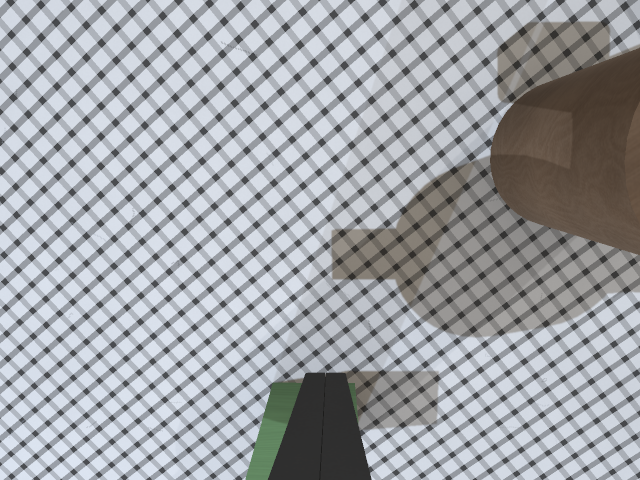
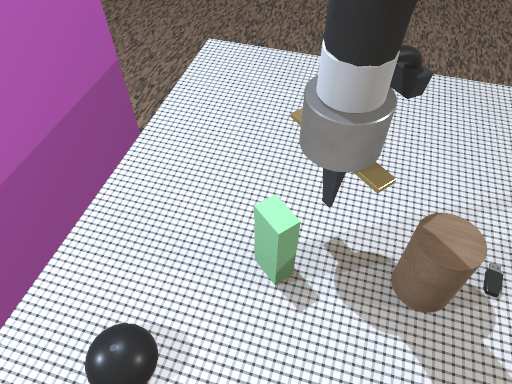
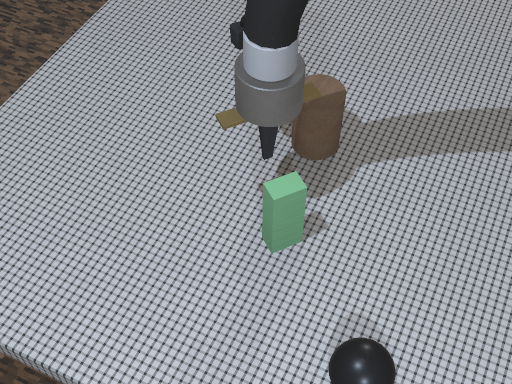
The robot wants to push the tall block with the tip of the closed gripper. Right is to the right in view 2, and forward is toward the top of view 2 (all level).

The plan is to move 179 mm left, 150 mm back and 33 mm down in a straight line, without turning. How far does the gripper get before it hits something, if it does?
About 46 mm
